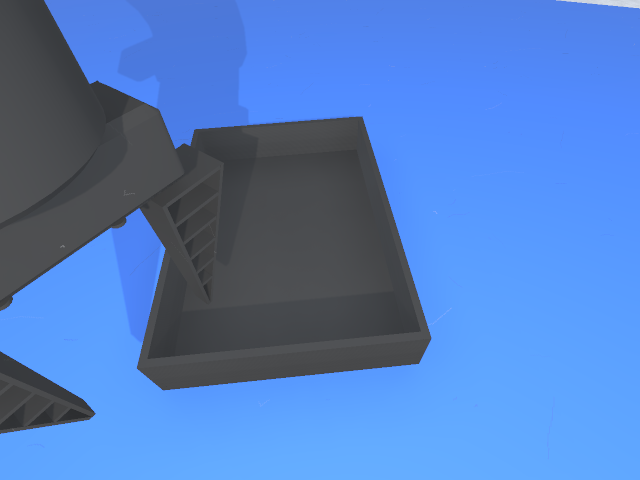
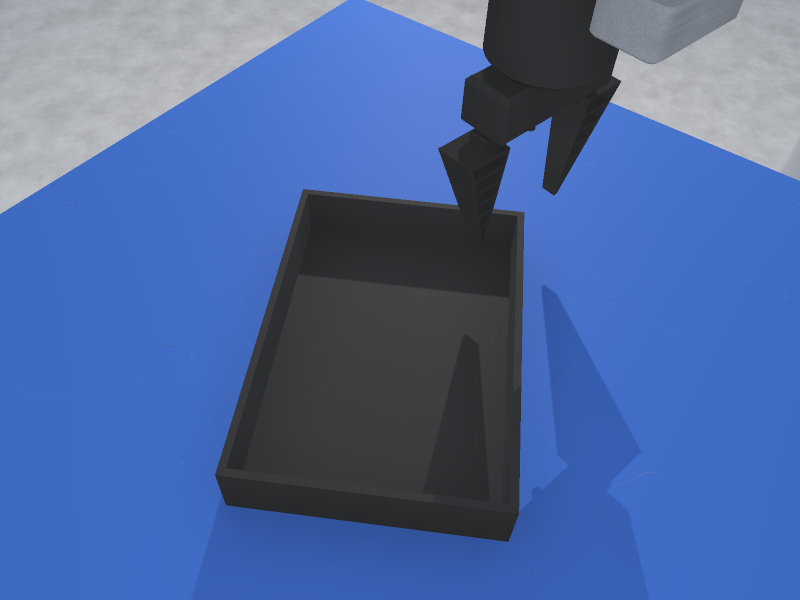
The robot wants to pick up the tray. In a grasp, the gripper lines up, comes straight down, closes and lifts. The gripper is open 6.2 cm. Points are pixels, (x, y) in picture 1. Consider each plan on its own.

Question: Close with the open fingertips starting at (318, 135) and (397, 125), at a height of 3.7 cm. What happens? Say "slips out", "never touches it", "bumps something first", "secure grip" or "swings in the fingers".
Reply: never touches it

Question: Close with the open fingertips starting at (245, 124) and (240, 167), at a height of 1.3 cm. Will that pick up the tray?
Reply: Yes

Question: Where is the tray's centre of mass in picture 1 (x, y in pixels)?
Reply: (285, 230)

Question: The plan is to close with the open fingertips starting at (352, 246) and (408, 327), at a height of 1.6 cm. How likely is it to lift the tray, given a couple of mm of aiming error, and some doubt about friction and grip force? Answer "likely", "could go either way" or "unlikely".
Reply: unlikely
